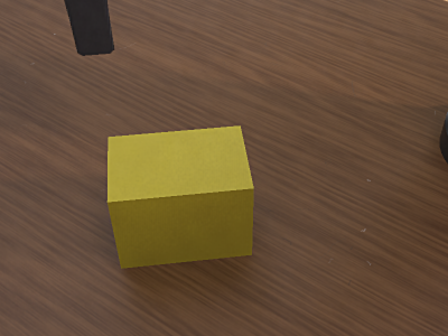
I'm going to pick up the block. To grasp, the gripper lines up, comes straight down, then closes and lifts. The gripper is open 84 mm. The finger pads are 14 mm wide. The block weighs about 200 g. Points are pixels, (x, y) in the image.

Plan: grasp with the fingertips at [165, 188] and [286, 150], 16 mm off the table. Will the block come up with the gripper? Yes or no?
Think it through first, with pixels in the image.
Way in: a finger hits the block at [163, 147].
Answer: No
